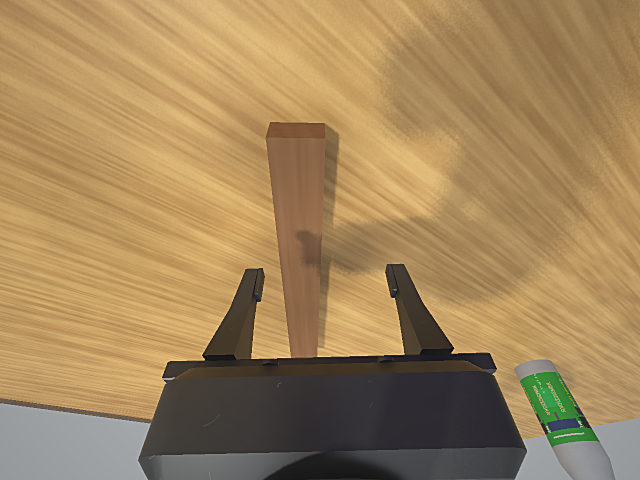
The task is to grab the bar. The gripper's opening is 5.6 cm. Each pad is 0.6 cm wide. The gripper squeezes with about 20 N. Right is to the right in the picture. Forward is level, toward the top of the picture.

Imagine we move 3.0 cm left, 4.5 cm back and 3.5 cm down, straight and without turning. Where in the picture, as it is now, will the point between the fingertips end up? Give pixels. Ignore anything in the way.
(276, 273)

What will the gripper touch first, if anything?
Nothing
